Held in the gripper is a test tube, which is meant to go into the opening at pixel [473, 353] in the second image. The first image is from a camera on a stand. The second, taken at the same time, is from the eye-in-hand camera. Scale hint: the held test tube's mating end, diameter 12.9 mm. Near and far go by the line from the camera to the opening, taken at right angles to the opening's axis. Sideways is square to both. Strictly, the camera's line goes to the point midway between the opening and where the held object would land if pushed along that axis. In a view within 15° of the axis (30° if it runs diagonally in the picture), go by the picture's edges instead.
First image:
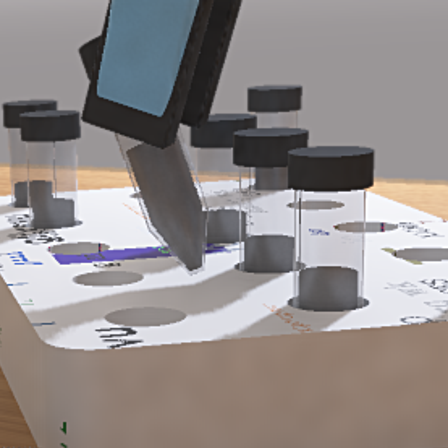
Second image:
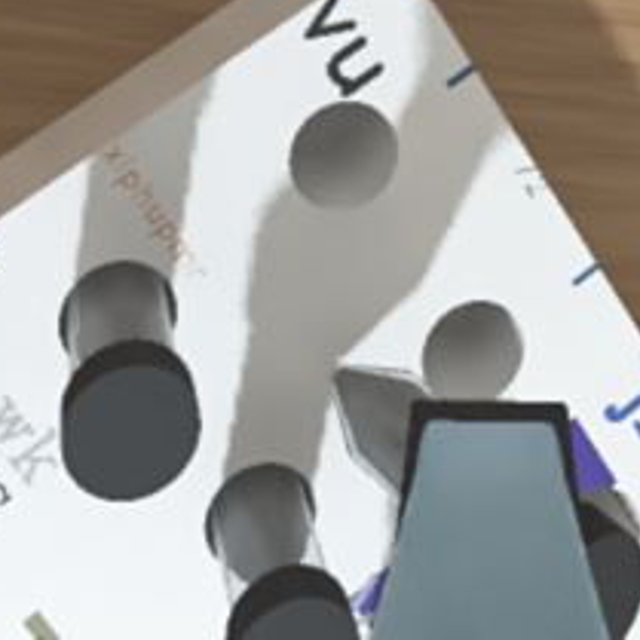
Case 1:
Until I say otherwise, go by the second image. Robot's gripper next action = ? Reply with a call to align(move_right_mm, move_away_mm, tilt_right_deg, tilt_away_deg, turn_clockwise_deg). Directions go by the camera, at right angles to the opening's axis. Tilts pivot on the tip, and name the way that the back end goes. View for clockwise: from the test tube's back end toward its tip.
align(17.5, 9.6, -17, -14, 0)
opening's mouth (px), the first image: [107, 278]
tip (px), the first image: [197, 272]
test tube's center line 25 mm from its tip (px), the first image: [156, 157]
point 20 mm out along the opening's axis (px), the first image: [105, 183]
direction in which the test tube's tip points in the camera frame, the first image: [0.34, 0.94, 0.05]
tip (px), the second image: [338, 374]
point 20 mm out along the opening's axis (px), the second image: [520, 428]
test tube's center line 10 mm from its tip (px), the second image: [379, 411]
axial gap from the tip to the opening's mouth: 2 mm
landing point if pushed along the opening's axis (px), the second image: [334, 366]
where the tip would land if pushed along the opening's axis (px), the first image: [197, 283]

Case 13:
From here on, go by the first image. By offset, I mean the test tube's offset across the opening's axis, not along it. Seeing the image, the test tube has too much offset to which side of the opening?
The right

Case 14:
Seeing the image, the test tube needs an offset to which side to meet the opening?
The left
